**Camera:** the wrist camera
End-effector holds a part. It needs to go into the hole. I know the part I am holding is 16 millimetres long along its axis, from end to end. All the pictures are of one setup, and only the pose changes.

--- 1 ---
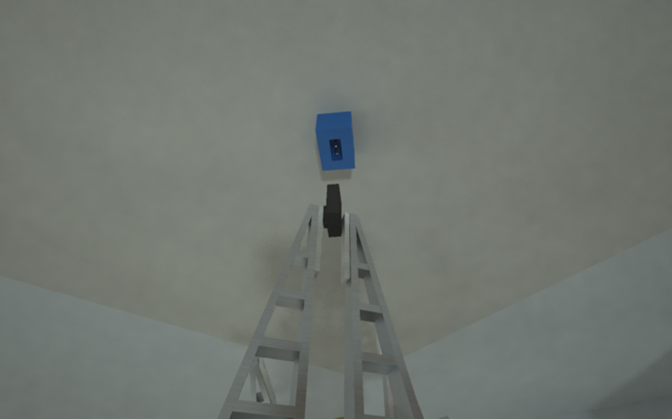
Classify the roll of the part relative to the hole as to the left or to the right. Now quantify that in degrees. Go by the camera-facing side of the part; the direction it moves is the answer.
0 deg

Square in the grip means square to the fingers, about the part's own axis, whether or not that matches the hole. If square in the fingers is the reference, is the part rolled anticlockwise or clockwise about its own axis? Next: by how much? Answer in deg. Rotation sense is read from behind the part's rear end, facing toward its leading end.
anticlockwise, 23 deg

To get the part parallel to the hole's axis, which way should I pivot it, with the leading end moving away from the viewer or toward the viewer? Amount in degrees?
0 deg

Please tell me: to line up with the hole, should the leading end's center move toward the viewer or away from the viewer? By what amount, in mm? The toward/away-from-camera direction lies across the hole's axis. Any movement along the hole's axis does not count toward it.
0.0 mm

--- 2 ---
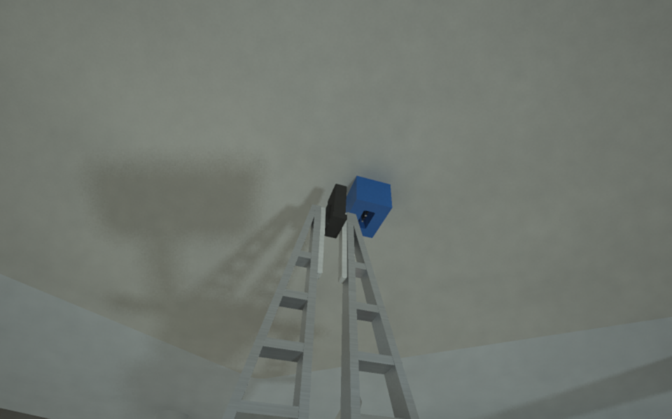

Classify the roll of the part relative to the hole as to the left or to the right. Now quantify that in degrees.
0 deg

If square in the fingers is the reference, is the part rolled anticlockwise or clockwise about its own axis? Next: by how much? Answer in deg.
0 deg

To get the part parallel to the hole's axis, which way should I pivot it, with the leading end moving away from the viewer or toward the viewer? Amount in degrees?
away, 3 deg

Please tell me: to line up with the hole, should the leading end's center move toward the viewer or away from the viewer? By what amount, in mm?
away, 17.6 mm

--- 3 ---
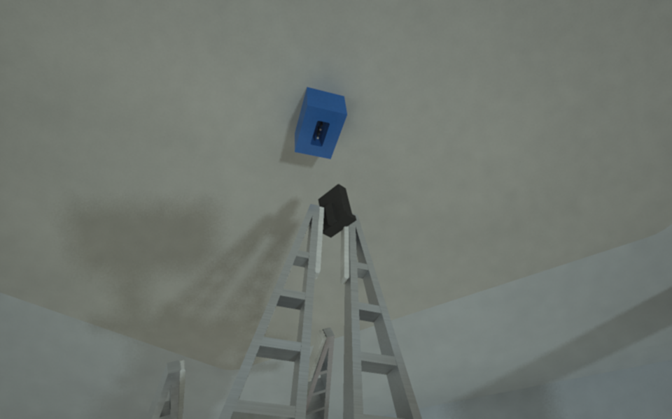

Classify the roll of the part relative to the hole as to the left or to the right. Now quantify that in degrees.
right, 30 deg

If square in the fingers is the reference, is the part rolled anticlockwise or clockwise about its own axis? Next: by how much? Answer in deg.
clockwise, 30 deg

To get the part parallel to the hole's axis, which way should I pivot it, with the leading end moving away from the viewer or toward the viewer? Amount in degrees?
away, 3 deg

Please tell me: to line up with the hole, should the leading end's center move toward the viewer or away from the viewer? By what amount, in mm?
toward, 14.2 mm

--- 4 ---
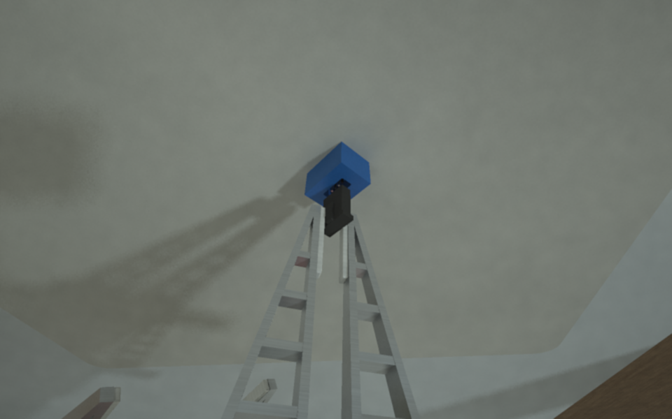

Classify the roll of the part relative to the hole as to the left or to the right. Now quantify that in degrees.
0 deg

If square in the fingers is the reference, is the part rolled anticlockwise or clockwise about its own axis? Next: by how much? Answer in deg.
clockwise, 24 deg

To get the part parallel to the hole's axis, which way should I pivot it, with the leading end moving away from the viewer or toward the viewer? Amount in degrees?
0 deg

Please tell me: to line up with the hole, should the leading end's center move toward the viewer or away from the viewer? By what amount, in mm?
0.0 mm

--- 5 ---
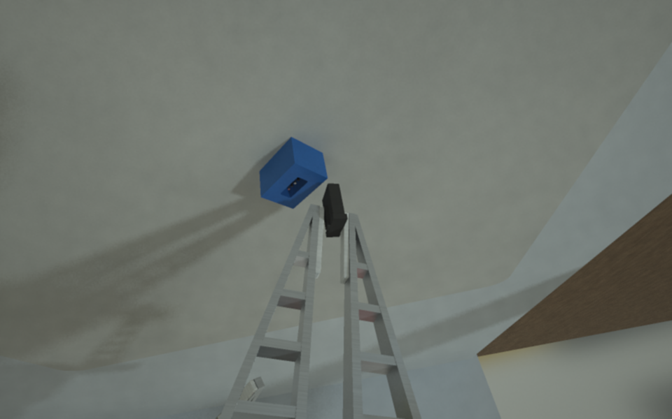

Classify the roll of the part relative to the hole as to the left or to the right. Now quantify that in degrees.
left, 29 deg

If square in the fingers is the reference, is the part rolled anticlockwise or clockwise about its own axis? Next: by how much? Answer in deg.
anticlockwise, 4 deg

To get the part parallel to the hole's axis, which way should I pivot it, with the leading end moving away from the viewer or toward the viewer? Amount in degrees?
away, 2 deg

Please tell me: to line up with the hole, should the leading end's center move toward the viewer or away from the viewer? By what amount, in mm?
toward, 2.1 mm
